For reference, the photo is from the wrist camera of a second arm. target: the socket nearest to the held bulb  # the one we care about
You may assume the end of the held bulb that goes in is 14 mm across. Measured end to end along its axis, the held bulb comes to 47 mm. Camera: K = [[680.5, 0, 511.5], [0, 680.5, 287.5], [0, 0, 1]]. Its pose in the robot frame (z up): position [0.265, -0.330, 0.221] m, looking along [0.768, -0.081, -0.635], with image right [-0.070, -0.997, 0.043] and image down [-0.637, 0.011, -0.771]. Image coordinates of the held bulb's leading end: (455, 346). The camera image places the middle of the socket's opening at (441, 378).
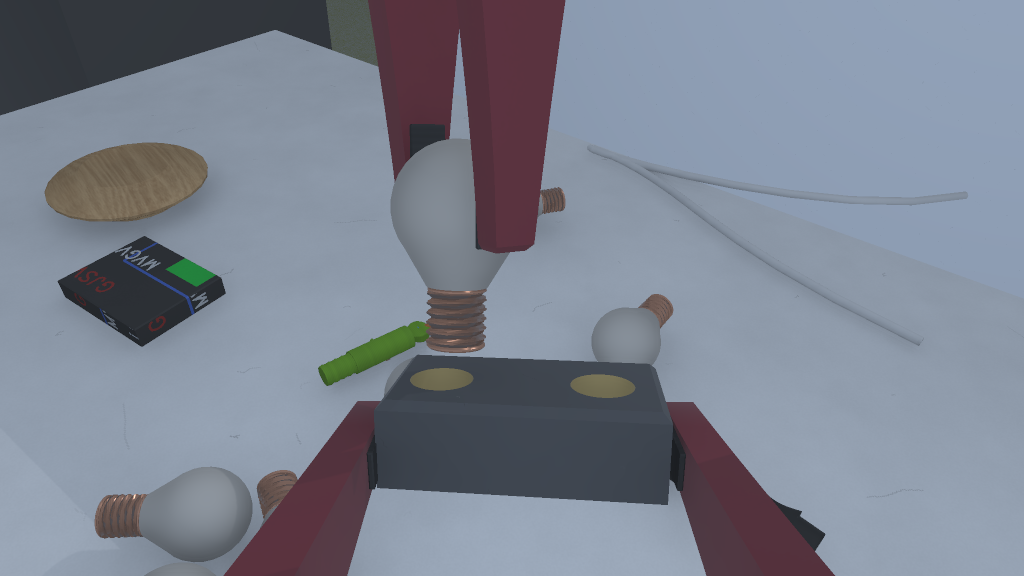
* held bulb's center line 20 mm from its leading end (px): (457, 259)
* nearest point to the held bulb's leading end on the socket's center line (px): (441, 348)
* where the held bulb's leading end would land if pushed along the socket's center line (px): (456, 376)

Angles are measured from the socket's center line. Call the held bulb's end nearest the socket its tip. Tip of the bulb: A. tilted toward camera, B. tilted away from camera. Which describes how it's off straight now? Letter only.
A

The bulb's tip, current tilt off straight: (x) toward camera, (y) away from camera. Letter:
x

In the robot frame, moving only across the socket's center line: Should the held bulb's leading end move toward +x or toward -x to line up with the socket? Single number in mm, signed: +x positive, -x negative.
-1.3

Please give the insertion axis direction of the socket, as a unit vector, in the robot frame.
[-0.45, 0.00, -0.89]

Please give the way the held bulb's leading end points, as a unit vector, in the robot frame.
[-0.51, 0.03, -0.86]

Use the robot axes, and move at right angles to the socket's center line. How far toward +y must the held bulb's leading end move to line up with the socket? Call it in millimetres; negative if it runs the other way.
3.3

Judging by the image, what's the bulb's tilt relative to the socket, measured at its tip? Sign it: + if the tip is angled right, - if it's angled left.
-2.0°

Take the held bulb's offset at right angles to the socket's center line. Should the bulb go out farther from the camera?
No

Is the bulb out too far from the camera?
Yes
